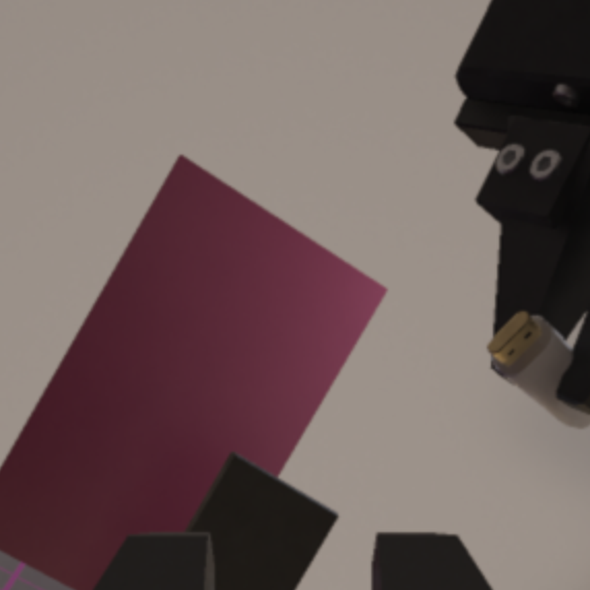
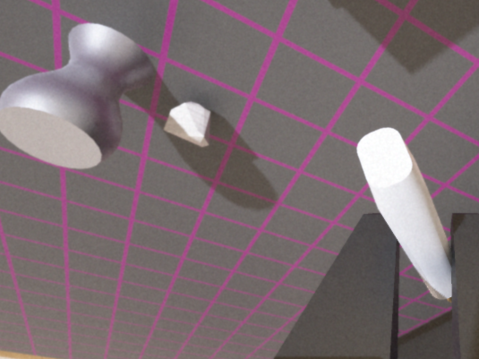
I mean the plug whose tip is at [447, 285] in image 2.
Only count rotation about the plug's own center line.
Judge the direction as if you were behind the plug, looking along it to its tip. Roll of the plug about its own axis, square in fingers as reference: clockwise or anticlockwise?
anticlockwise

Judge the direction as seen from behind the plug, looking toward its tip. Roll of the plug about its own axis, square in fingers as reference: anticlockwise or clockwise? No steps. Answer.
anticlockwise
